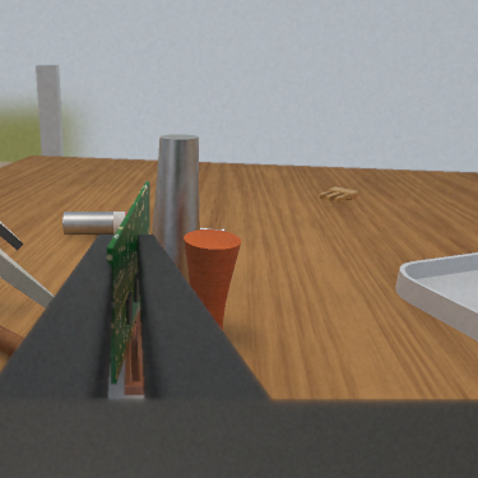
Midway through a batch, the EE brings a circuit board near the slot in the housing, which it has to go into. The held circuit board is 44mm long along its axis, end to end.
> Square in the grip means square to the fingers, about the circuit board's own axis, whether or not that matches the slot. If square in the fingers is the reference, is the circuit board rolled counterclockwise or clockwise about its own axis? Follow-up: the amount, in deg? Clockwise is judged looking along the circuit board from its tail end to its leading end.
clockwise, 11 degrees

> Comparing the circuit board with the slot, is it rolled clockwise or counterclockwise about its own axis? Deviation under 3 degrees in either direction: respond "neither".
clockwise

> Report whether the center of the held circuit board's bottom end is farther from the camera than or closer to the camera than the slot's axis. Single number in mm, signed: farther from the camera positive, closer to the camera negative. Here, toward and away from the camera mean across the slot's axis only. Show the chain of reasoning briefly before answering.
Leading end at (134, 320), slot at (133, 319)
Gap along the axis ≈ 1.0 mm
Pushed straight in, it lands at (134, 323)
Its miss has a component of 4.2 px closer to the camera
Scale that way ≈ 1.43 px/mm
Offset = 4.2 / 1.43 = 2.9 mm
Final answer: -2.9

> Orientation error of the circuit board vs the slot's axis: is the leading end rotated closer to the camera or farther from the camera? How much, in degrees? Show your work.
Leading end at (134, 320)
30 mm back along its center line: (133, 245)
If it were straight, that would be at (134, 244)
The difference has a component of 0.8 px closer to the camera
At about 1.07 px/mm, that's 0.8 / 1.07 = 0.7 mm
Its tail end leans asin(0.7 / 30) = 1° that way, so its leading end points farther from the camera
Final answer: farther, 1 degree

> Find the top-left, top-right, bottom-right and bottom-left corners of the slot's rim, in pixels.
(129, 278), (134, 278), (138, 378), (131, 378)

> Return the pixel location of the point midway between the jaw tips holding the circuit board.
(126, 241)

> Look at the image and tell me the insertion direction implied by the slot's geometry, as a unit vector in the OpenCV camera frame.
[0.01, 0.94, 0.33]

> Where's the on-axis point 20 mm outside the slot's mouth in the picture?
(133, 270)

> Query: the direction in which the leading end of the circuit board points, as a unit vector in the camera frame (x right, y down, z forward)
[0.02, 0.94, 0.35]

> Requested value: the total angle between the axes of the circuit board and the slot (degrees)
1 degree
